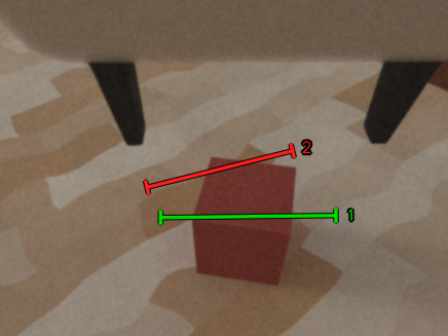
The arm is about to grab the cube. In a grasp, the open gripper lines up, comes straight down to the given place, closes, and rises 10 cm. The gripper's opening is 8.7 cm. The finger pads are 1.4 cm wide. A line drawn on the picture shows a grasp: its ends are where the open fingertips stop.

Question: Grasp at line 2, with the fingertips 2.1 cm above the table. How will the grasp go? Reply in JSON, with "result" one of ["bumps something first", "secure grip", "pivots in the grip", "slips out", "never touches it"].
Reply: {"result": "never touches it"}
